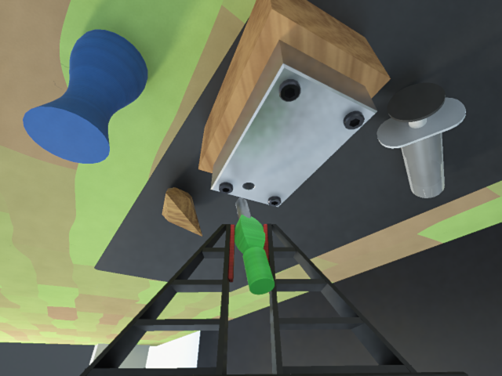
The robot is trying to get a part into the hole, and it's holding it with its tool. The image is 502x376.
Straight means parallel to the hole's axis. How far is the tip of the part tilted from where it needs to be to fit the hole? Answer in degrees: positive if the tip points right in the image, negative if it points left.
-9.3°

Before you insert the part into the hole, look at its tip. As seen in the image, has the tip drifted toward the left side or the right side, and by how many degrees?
The left side, 9.3 degrees

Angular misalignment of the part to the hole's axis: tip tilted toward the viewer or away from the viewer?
away

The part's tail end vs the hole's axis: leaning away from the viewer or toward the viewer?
toward

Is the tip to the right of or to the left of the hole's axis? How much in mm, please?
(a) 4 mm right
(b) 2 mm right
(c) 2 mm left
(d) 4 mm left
d

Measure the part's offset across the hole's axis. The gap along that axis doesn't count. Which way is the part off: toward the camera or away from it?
Away from the camera, 2 mm.

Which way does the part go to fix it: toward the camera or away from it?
Toward the camera, 2 mm.

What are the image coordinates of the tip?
(240, 200)

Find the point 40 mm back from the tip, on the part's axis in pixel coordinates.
(258, 274)

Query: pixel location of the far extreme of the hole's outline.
(248, 189)

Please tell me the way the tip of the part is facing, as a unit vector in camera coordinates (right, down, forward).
[-0.18, -0.56, 0.81]

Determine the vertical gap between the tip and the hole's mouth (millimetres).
7 mm

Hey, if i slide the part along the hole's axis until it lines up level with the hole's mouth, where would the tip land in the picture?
(240, 188)
